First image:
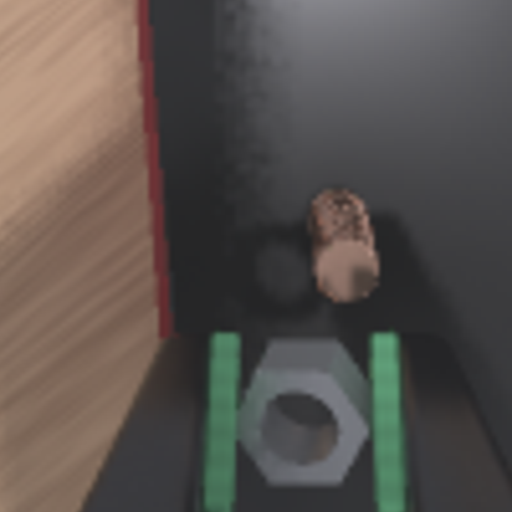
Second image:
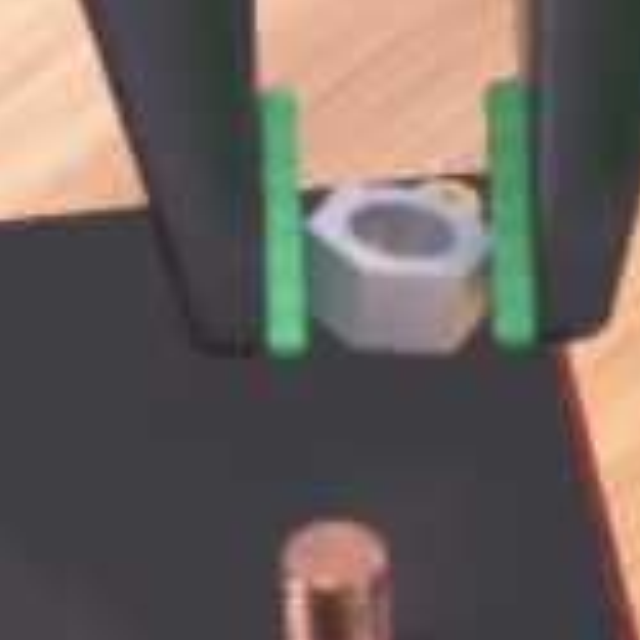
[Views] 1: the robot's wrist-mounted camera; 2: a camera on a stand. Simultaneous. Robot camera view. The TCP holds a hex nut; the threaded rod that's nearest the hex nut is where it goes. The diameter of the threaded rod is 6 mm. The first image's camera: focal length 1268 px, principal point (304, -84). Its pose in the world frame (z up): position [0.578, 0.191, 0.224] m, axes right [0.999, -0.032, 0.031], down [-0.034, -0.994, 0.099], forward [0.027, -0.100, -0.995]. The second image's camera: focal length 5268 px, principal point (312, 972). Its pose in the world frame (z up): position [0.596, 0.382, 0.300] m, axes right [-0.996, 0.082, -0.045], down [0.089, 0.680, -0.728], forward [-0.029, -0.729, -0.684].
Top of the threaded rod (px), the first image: (347, 271)
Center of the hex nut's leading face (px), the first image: (309, 392)
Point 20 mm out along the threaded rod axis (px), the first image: (364, 371)
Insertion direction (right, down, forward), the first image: [-0.03, -0.10, 0.99]
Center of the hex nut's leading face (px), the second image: (388, 309)
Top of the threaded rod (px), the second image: (334, 551)
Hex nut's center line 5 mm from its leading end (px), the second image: (402, 231)
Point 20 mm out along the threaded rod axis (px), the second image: (318, 264)
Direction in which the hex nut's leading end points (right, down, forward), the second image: [-0.15, 0.79, 0.60]
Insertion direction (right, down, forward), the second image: [0.05, 0.73, 0.68]
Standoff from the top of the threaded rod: 13.0 mm
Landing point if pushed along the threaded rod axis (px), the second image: (396, 492)
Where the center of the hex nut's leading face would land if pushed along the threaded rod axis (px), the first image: (304, 325)

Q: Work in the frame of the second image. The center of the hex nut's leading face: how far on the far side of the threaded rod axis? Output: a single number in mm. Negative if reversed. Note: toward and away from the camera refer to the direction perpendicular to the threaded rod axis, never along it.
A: +5.2

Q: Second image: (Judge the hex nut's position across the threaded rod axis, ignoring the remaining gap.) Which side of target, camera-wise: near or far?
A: Far.

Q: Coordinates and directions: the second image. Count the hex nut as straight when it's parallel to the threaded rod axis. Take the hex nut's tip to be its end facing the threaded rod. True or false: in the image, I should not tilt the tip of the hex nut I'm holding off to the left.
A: True

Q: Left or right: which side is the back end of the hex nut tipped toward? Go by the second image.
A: Right

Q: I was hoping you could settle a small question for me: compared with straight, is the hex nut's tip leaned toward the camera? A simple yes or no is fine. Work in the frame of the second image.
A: Yes

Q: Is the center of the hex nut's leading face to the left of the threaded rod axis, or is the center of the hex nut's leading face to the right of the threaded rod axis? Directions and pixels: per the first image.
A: Left
